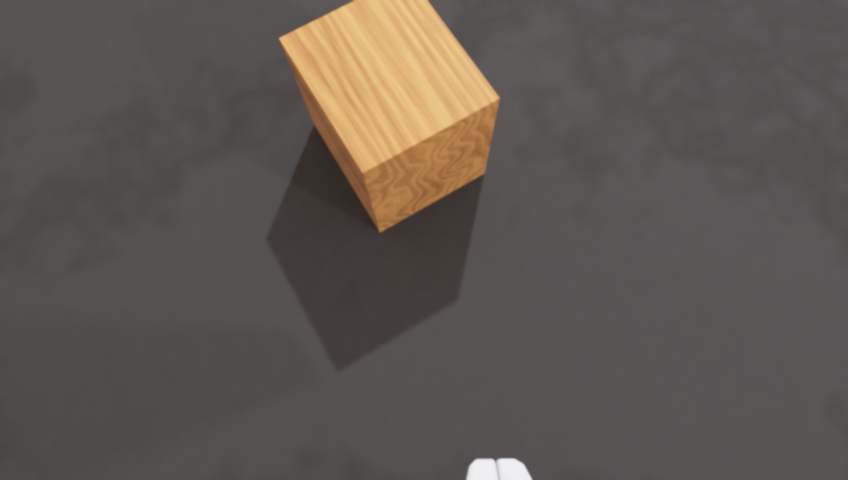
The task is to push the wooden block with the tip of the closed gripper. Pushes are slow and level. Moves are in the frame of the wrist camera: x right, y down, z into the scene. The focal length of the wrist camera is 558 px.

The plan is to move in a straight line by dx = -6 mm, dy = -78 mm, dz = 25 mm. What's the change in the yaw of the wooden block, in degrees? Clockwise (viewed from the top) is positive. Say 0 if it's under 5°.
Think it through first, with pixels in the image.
The push goes from (494, 474) to (453, 59).
In the image, it goes mostly up.
The center of mass is at (392, 113). Projected to the push's height, it's at (388, 83).
The push's line passes right of the center of mass.
Pushing up, right of the center of mass, turns it counterclockwise.
Answer: -36

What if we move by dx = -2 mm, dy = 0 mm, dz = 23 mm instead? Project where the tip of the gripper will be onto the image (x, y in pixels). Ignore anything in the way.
(472, 429)

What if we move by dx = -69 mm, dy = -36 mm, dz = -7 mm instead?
(53, 262)

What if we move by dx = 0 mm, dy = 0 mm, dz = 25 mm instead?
(479, 424)
